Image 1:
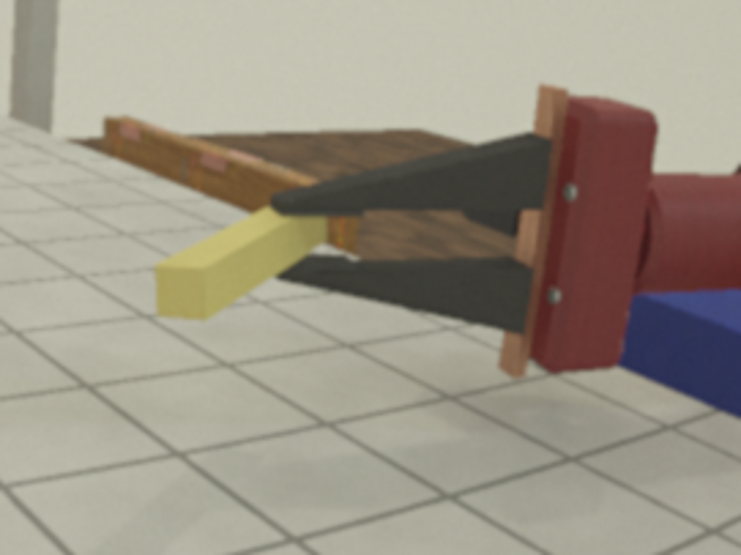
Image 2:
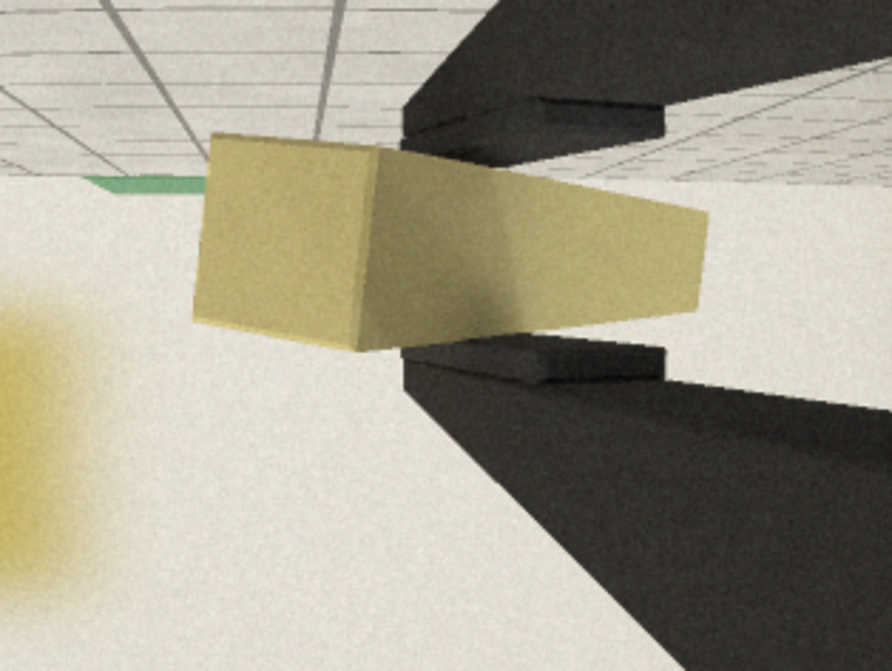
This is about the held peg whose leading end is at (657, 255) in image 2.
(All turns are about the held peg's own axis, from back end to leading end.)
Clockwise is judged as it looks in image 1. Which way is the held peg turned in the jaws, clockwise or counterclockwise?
Counterclockwise
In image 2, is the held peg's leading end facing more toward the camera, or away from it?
Away
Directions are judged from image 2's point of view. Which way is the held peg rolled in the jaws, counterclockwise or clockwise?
Clockwise
